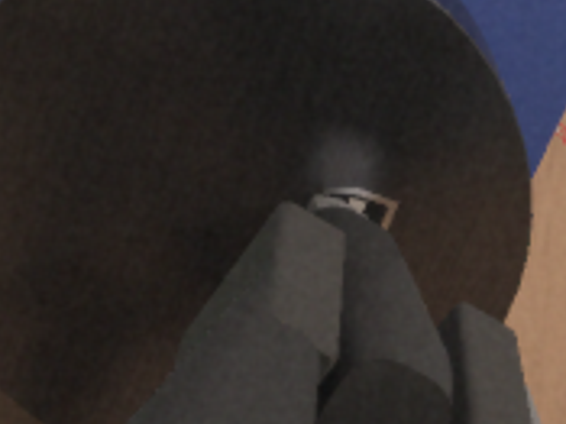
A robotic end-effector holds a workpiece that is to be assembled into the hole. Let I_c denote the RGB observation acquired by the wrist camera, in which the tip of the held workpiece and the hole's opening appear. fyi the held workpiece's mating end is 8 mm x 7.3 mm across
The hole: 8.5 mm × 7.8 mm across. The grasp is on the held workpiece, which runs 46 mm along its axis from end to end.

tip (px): [326, 227]
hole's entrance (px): [349, 223]
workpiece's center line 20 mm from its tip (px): [345, 292]
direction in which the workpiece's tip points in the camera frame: [-0.16, -0.11, 0.98]
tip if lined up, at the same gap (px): [349, 233]
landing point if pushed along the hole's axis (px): [326, 217]
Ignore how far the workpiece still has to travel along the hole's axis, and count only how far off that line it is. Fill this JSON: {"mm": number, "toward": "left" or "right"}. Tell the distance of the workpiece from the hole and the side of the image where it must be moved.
{"mm": 3.0, "toward": "right"}
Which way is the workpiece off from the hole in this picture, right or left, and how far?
Left, 3.0 mm
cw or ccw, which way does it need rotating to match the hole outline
ccw
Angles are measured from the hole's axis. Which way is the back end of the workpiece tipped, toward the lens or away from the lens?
Toward the lens
